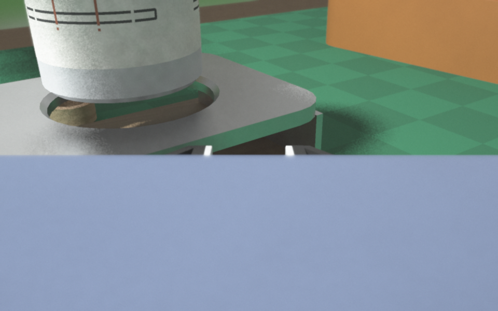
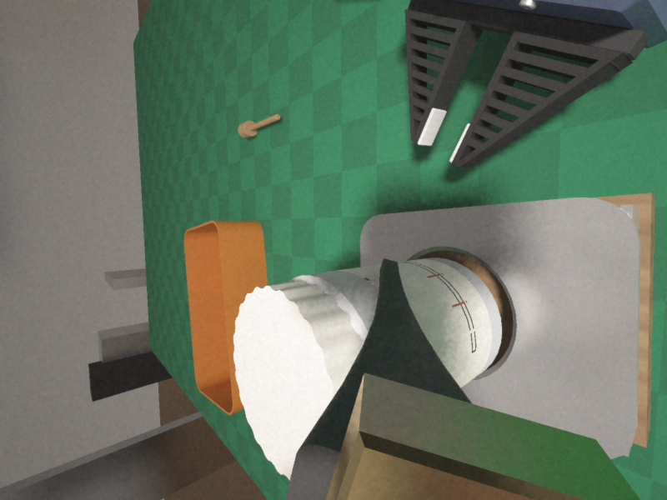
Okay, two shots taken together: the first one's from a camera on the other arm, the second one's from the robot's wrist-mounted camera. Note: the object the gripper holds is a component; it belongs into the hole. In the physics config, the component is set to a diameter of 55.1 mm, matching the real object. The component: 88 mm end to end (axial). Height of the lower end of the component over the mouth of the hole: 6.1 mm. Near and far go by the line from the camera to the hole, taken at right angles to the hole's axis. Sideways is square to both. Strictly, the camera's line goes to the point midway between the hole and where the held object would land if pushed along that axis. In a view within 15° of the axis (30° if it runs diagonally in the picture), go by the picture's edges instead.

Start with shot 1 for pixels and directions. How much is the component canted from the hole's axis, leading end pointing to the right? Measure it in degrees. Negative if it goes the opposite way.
0.0
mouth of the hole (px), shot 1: x=132, y=94
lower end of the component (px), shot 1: x=125, y=78
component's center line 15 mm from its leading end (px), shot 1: x=120, y=36
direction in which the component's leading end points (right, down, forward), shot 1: [0.01, 0.90, 0.44]
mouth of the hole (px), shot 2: x=443, y=312
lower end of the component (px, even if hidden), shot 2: x=440, y=317
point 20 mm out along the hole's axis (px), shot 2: x=419, y=321
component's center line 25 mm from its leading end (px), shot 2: x=407, y=329
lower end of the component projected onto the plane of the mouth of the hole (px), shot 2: x=446, y=314
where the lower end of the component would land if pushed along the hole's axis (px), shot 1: x=127, y=94
